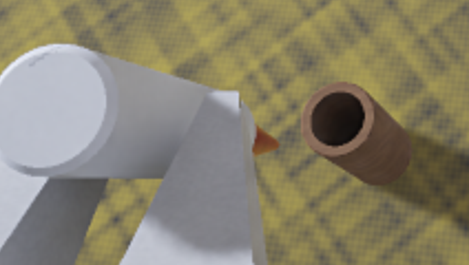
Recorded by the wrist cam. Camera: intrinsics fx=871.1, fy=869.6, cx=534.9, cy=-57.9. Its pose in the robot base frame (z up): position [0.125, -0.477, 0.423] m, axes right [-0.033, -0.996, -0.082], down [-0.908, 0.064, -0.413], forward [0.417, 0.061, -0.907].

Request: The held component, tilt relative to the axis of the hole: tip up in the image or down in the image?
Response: Up
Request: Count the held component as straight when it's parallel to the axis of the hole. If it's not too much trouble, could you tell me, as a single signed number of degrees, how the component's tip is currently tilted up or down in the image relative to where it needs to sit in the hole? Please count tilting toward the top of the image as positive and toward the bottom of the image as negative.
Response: +9°
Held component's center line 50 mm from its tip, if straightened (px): x=167, y=83
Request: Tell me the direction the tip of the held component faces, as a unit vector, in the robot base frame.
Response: [0.16, 0.09, -0.98]
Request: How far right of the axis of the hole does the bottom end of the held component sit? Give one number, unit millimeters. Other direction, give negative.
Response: -9.3
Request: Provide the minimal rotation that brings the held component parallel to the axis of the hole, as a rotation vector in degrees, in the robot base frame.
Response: [-5, 9, 0]
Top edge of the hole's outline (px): x=340, y=91
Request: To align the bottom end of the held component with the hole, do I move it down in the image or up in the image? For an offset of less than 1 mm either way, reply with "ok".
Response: Up
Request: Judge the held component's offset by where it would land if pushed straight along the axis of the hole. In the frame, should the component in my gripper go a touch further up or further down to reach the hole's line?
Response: up
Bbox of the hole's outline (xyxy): [310, 91, 364, 146]
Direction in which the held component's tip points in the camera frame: [-0.01, 0.27, 0.96]
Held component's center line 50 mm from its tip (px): x=188, y=131
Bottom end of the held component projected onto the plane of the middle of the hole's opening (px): x=294, y=156
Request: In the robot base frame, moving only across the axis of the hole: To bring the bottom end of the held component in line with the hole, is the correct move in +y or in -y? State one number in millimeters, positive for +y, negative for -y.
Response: -9.6
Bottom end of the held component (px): x=274, y=144
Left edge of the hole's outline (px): x=310, y=119
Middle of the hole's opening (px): x=337, y=118
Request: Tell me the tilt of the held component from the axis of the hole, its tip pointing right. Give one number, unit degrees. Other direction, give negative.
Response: -5
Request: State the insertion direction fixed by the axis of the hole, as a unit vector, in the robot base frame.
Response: [0.00, 0.00, -1.00]
